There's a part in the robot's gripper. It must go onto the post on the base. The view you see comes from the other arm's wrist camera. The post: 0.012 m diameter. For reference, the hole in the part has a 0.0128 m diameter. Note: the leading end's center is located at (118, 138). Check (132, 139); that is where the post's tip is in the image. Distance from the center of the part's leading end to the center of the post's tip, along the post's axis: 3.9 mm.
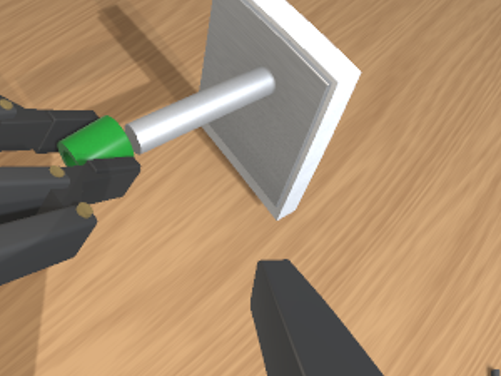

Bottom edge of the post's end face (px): (139, 154)
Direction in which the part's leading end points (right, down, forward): [0.82, -0.52, 0.23]
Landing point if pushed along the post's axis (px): (128, 134)
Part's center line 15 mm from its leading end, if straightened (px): (81, 155)
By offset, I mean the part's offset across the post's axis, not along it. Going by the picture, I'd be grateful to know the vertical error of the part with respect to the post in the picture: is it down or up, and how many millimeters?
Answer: Up, 2 mm
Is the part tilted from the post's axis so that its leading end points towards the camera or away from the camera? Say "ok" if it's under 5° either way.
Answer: ok
